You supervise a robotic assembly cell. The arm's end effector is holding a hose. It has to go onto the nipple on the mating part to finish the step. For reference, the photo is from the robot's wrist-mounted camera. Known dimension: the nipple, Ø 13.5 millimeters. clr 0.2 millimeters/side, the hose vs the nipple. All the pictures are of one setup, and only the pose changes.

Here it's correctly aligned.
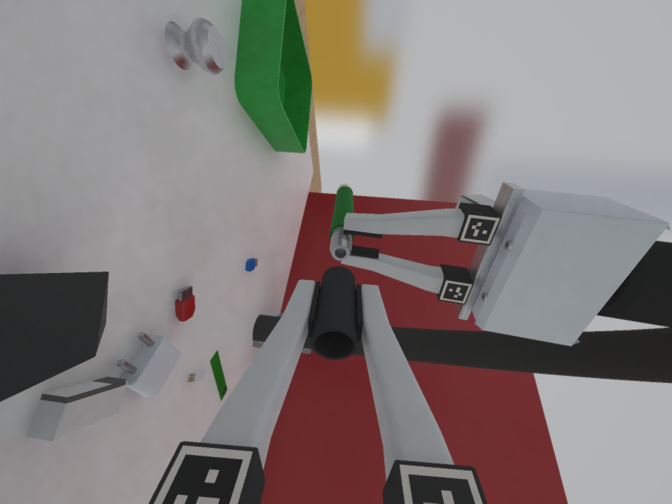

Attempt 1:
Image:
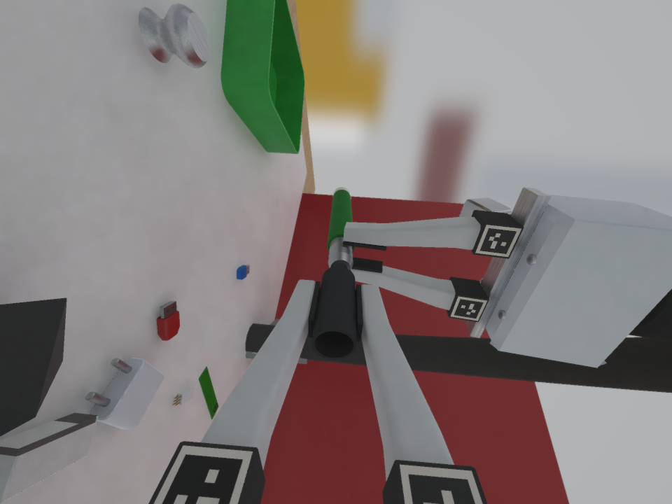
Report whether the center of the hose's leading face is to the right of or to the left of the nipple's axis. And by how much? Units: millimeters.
Left, 1 mm
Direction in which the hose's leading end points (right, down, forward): [0.05, -0.50, 0.86]
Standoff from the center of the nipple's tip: 8 mm

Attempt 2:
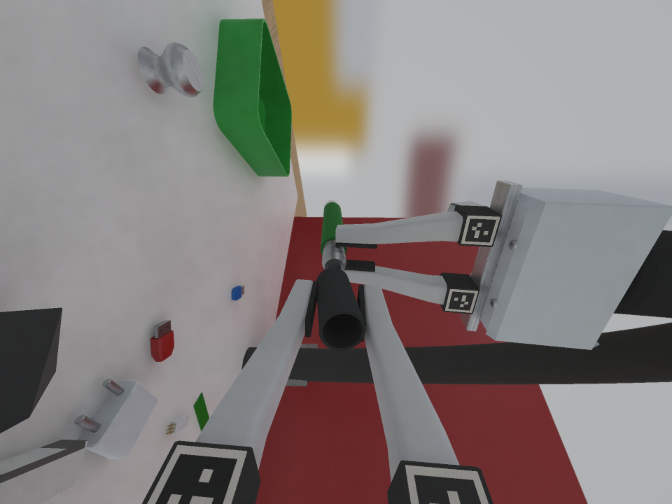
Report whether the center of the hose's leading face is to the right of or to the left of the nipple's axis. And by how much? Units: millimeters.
Left, 1 mm
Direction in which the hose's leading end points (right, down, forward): [-0.10, -0.31, 0.94]
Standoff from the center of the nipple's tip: 11 mm

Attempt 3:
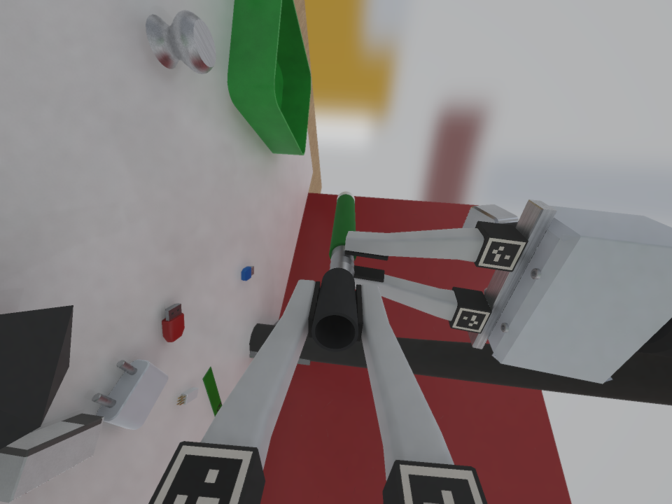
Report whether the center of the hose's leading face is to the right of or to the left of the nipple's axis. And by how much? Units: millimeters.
Left, 1 mm
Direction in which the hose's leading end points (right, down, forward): [0.04, -0.32, 0.95]
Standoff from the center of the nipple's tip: 5 mm

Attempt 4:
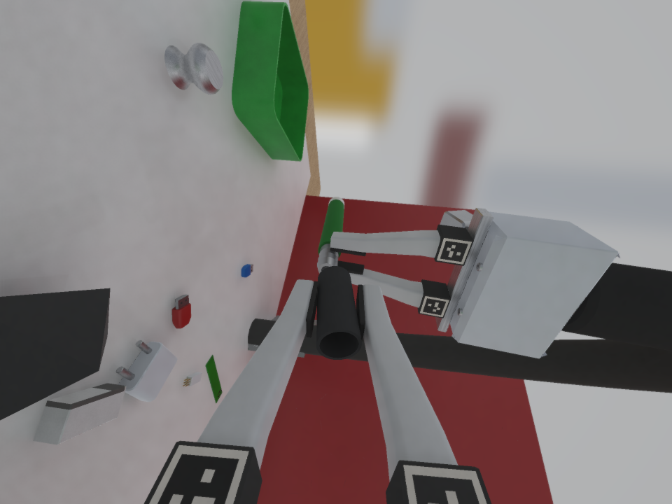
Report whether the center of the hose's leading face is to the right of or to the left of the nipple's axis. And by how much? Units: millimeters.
Right, 5 mm
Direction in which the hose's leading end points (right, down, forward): [-0.05, -0.51, 0.86]
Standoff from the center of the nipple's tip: 29 mm

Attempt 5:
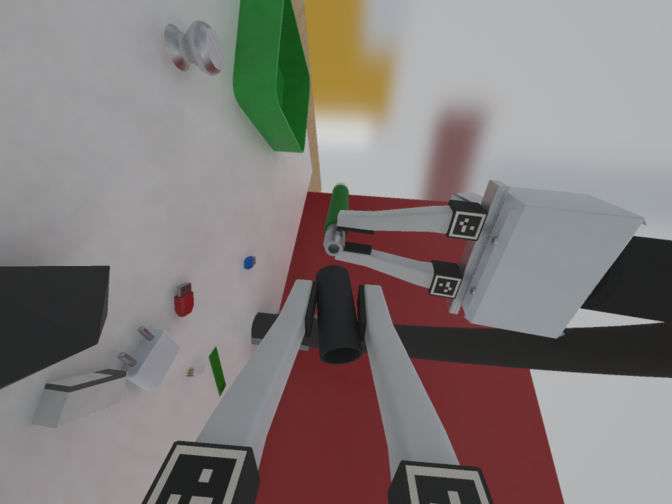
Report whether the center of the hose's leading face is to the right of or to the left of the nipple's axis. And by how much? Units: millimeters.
Right, 1 mm
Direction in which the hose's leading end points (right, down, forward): [-0.10, -0.70, 0.71]
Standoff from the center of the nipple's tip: 32 mm

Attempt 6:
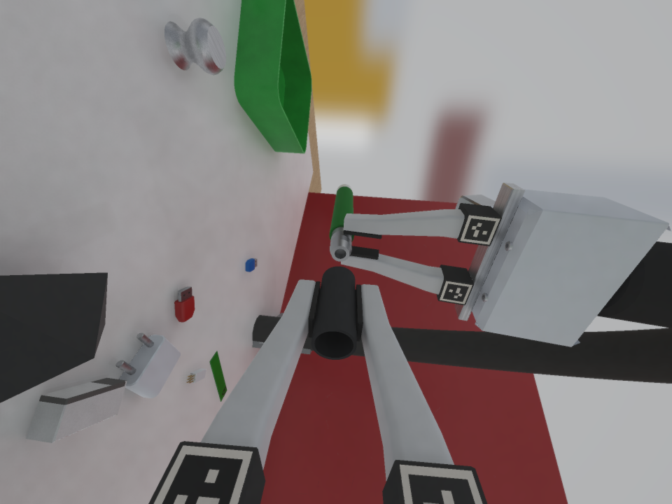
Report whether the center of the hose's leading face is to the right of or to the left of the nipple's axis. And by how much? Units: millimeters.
0 mm
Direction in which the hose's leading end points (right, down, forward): [0.05, -0.50, 0.86]
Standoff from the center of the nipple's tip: 25 mm

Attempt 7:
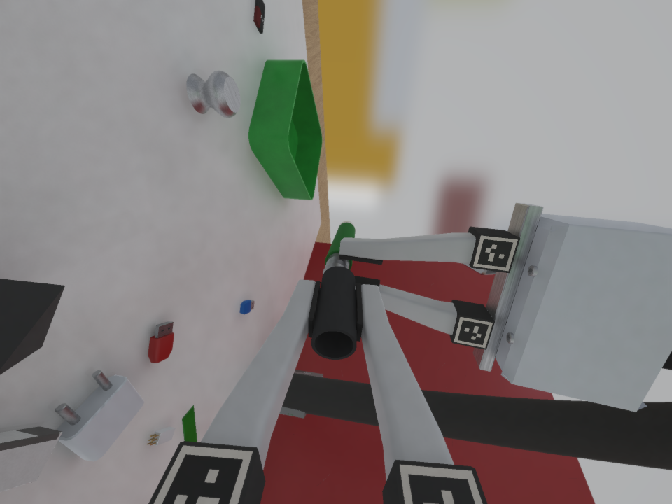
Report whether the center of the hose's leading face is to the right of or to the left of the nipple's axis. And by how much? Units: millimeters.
Right, 2 mm
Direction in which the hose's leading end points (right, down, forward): [0.05, -0.50, 0.86]
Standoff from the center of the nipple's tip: 3 mm
